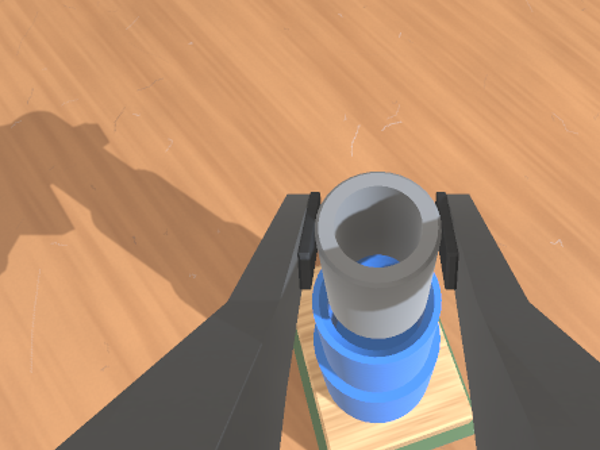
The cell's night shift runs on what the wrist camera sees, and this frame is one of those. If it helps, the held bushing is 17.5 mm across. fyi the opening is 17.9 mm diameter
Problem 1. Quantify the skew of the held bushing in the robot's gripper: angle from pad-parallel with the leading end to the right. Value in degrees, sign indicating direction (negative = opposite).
0
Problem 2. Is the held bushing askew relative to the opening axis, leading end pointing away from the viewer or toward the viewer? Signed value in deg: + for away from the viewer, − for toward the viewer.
0
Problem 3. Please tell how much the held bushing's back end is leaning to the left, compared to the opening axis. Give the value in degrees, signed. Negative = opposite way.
0
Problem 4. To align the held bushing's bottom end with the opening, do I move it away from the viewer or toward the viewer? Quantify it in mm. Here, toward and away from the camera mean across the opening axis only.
0.0 mm
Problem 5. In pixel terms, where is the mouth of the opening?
[376, 298]
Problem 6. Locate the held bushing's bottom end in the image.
[377, 287]
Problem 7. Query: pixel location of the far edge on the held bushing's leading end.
[377, 241]
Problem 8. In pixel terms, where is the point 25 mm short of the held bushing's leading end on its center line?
[378, 228]
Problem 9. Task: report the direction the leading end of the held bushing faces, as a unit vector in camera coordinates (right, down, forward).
[0.00, 0.50, 0.86]
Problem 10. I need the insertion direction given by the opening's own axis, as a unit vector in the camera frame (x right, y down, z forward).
[0.00, 0.50, 0.86]
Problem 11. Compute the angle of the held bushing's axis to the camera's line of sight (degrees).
19°
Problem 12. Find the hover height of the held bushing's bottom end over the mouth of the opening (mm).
5.5 mm
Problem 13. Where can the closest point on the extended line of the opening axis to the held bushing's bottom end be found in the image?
[376, 287]
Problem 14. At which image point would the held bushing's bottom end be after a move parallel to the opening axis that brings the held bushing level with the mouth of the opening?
[377, 298]
